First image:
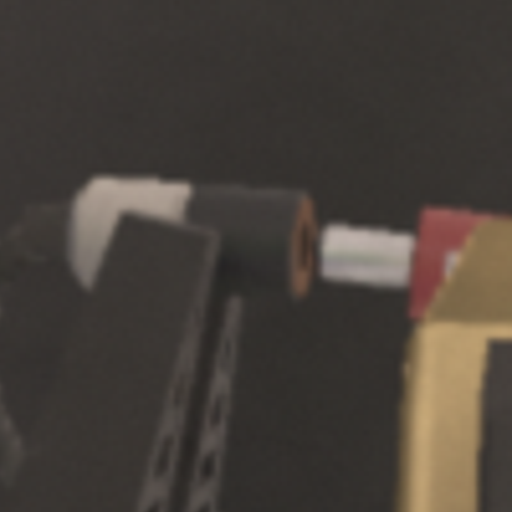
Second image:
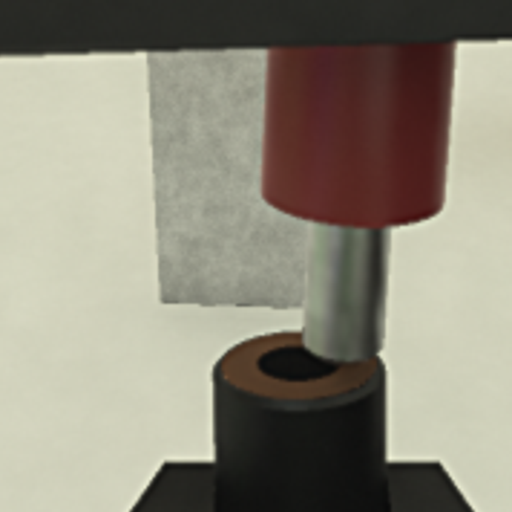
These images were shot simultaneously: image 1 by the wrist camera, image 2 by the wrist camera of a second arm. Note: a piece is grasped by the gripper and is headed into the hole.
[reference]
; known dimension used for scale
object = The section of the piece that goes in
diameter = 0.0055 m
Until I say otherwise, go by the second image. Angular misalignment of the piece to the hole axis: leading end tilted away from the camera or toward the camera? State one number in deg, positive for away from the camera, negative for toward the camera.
4
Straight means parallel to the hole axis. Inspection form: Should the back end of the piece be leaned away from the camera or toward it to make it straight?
The back end should be leaned 4° away from the camera.
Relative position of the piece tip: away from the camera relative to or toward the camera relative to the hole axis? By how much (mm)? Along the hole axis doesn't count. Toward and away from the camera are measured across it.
toward, 0.7 mm
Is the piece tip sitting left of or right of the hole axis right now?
right
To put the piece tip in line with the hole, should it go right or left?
left
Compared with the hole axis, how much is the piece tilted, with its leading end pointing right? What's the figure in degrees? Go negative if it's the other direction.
-4
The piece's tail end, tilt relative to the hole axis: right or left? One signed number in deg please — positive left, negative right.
-4
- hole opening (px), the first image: [303, 246]
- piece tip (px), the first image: [318, 250]
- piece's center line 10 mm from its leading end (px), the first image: [409, 261]
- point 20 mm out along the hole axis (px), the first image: [489, 258]
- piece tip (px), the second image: [342, 352]
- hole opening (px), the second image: [299, 363]
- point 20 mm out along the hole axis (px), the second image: [294, 68]
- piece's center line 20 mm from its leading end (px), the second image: [360, 58]
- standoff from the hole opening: 1.0 mm
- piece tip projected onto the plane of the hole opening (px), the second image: [342, 367]
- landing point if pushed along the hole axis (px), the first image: [308, 250]
